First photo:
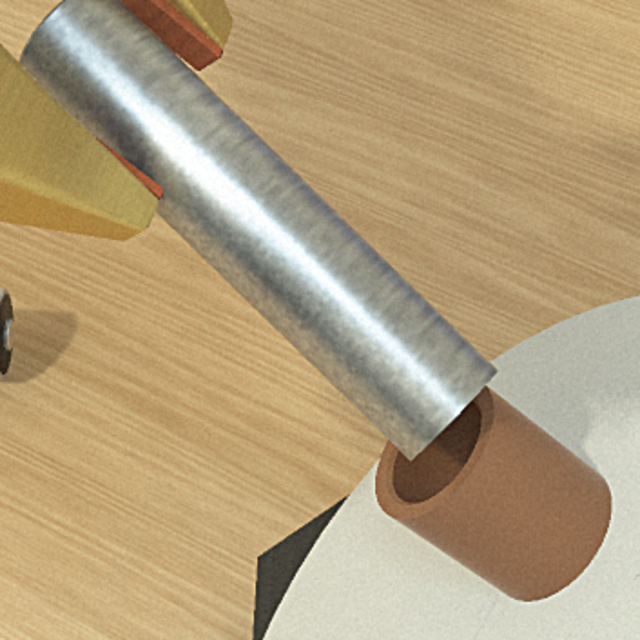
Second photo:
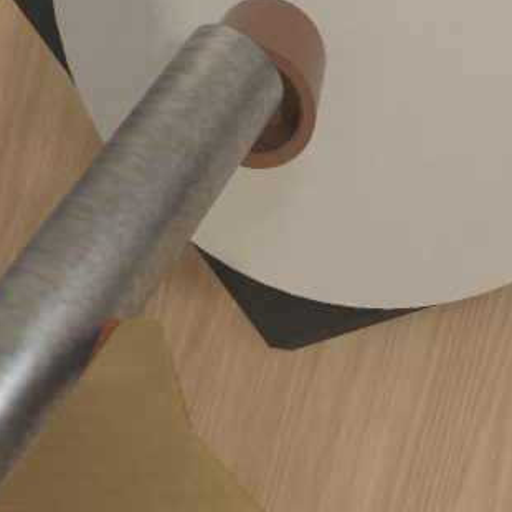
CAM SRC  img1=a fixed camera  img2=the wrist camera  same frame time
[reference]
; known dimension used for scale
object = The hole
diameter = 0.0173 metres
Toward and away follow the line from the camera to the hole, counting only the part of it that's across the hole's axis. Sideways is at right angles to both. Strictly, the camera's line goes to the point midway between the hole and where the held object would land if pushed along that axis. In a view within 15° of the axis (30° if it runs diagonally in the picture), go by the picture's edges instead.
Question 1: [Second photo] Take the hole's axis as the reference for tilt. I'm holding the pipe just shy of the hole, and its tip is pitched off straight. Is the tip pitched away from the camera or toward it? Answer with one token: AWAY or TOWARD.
TOWARD
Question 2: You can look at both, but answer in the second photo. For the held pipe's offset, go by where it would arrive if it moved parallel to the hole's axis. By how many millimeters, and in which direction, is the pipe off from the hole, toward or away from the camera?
7.4 mm toward the camera
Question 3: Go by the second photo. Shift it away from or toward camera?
Away
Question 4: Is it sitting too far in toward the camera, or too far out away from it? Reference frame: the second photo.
Too far in toward the camera
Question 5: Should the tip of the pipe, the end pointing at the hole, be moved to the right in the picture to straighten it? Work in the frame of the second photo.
No
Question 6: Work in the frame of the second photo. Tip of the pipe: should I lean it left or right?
Left.
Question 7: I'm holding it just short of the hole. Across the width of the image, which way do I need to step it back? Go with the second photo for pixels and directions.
To the right.
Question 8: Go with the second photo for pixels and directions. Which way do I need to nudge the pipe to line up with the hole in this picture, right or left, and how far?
Right, 4.6 mm
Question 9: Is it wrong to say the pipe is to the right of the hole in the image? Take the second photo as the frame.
Yes
